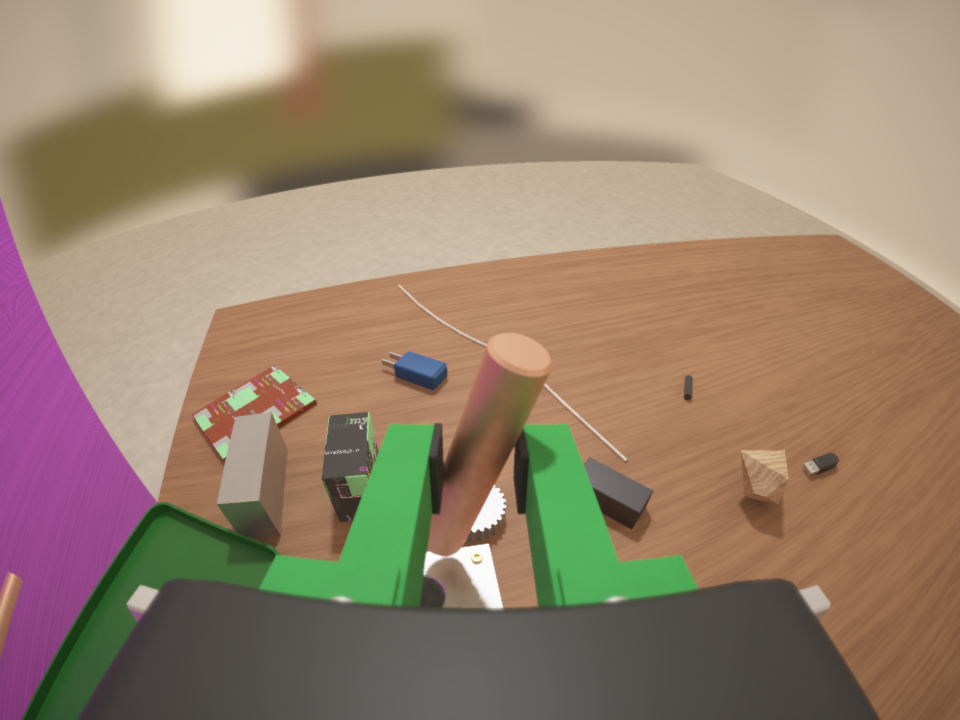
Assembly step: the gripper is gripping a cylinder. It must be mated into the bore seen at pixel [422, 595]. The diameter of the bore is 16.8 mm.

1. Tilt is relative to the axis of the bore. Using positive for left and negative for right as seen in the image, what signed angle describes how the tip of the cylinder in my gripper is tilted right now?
17°
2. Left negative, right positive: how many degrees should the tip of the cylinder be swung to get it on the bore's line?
17°
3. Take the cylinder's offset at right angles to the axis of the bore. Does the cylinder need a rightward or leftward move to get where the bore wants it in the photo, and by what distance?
Leftward, 11.2 mm
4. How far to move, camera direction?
15.6 mm toward the camera.
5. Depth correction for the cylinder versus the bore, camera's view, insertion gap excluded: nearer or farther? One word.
nearer
